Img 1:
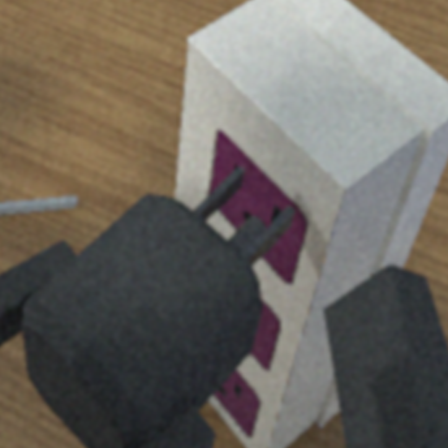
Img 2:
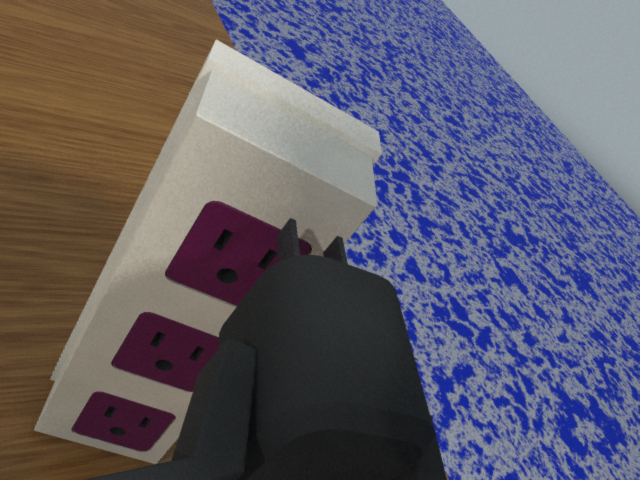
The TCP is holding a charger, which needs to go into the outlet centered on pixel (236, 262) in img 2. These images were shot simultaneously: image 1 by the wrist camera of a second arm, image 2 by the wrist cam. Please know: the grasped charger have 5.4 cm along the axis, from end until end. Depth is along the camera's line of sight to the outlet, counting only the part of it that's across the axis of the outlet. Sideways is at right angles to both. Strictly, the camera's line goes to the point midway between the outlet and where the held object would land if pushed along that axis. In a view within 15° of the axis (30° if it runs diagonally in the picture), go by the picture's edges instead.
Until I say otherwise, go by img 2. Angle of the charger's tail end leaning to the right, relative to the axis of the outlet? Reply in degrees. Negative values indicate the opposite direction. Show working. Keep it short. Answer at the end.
Tip at (298, 249)
50 mm back along its center line: (323, 454)
If it were straight, that would be at (287, 446)
The difference has a component of 38.2 px to the right
At about 5.79 px/mm, that's 38.2 / 5.79 = 6.6 mm
Its tail end leans asin(6.6 / 50) = 8° that way, so its tip points to the left
=> 8

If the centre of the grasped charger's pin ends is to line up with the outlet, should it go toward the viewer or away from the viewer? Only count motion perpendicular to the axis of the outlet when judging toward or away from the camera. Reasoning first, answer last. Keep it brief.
Img 2: tip at (298, 249), outlet at (236, 262)
Img 1: tip at (262, 209), outlet at (254, 208)
Let g be the gap along the axis, d the offset away from img 2's camera, and s the offset to the right in img 2
s ≈ 14.8 mm
In img 2 it looks -5.4 mm out along the axis: 0.69 g + 0.72 d - 0.05 s = -5.4
In img 1 it looks 1.1 mm across the axis (down is positive): 0.69 d + 0.73 s = 1.1
Solving: g = 7.9 mm, d = -14.1 mm
=> away

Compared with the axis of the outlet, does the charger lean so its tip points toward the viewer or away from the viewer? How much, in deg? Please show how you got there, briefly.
If it were straight, the charger would be seen about 42° from end-on
It's seen about 46° from end-on
Its tail end leans 46 - 42 = 4° away from the viewer, so its tip points toward the viewer
=> toward, 4°
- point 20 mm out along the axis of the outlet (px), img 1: (186, 258)
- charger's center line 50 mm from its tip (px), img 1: (86, 385)
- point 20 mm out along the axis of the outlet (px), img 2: (226, 320)
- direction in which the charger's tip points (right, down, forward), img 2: [-0.11, -0.70, 0.70]
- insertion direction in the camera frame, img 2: [0.01, -0.65, 0.76]
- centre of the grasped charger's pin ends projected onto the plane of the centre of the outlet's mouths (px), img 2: (299, 228)
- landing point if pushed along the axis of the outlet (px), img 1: (290, 188)

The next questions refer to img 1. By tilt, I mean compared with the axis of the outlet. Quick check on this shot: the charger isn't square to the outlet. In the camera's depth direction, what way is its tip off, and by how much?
Away from the camera, 3°

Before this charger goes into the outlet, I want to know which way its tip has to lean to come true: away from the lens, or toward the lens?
Toward the lens
